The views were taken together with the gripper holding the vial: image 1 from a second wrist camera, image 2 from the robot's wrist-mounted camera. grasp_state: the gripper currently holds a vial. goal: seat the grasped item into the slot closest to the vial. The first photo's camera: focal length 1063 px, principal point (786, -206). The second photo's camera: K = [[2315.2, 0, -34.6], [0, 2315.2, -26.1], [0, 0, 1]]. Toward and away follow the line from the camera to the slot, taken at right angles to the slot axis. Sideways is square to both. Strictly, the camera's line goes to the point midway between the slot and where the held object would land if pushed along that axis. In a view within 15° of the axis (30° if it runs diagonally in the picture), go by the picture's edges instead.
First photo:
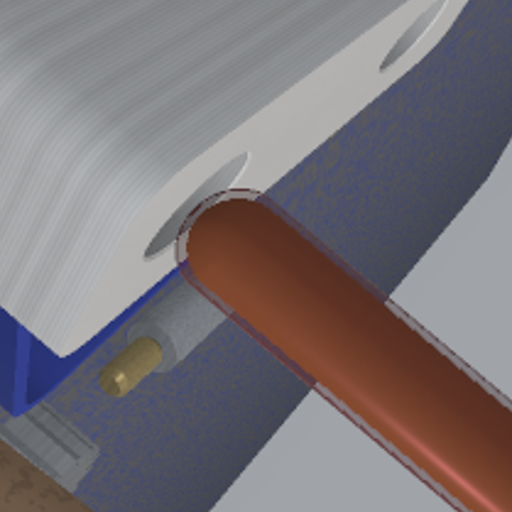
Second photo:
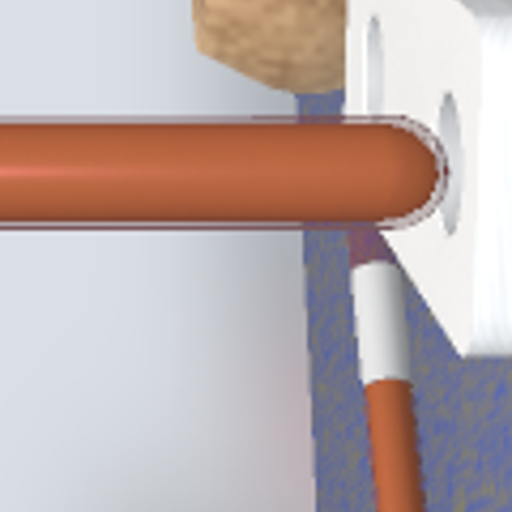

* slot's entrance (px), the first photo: (200, 205)
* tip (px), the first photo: (195, 209)
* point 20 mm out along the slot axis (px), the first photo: (365, 344)
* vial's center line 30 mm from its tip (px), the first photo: (447, 422)
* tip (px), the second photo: (446, 171)
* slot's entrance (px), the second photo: (446, 163)
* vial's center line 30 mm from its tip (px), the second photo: (64, 171)
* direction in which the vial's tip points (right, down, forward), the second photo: [1.00, 0.00, 0.00]
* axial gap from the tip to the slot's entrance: 0.2 mm
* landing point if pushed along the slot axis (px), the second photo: (448, 171)
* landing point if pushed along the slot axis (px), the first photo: (193, 208)
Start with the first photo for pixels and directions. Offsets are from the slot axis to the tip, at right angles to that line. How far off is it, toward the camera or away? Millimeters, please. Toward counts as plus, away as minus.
+0.9 mm
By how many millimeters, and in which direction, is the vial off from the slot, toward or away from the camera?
0.9 mm toward the camera
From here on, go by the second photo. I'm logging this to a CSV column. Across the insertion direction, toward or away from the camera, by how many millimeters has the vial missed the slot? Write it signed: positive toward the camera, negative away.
0.8
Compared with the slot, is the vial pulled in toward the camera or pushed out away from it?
Pulled in
